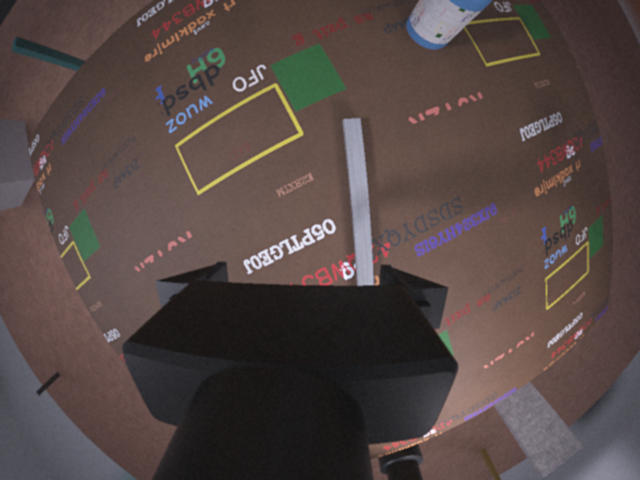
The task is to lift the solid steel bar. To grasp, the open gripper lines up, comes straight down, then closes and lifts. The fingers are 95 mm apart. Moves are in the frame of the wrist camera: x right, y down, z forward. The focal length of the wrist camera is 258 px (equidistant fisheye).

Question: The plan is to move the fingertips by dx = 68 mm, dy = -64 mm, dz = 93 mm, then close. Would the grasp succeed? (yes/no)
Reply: yes
